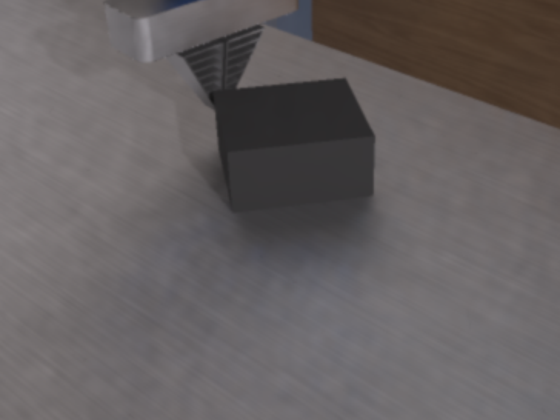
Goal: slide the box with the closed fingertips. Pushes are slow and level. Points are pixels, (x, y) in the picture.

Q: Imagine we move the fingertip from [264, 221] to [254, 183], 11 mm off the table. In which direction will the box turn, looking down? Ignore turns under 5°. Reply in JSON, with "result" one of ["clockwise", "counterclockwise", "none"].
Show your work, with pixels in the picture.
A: In the picture, it goes mostly up.
The center of mass is at [291, 142]. Projected to the push's height, it's at [292, 156].
The push's line passes left of the center of mass.
Pushing up, left of the center of mass, turns it clockwise.
Answer: {"result": "clockwise"}
